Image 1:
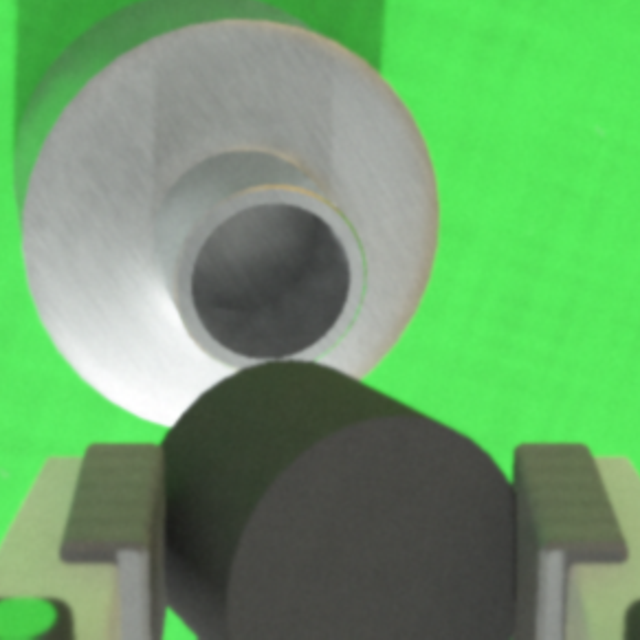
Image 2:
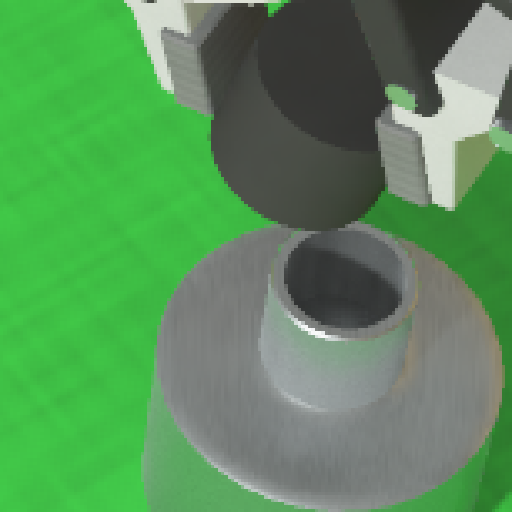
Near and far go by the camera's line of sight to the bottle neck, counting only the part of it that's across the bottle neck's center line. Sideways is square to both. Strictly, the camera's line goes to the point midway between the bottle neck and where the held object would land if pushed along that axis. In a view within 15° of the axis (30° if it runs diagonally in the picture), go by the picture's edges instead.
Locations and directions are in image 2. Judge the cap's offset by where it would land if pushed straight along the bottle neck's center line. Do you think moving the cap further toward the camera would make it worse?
Yes

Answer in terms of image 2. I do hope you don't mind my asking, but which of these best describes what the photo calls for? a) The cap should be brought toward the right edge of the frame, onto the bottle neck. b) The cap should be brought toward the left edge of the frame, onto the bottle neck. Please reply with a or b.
a

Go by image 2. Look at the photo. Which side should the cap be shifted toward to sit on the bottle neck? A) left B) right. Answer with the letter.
B

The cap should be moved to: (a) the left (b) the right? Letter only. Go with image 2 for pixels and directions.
b

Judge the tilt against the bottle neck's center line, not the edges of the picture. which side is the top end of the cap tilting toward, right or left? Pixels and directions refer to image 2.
right

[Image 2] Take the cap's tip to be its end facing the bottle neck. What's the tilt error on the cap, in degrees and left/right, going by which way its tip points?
13° left
